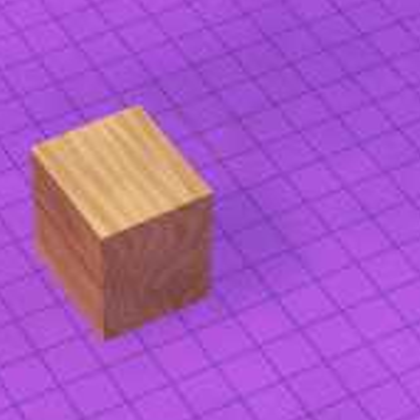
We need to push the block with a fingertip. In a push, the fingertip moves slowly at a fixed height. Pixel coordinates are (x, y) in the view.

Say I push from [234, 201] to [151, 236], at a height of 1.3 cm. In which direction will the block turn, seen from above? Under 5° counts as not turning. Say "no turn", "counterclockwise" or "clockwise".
no turn
